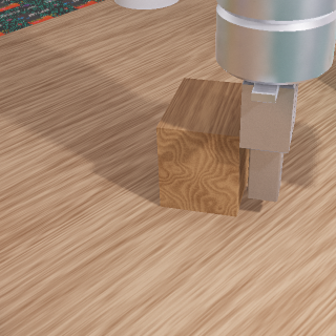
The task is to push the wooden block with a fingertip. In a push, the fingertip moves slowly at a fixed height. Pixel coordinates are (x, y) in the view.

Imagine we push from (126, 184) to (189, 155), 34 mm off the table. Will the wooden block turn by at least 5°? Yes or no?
No
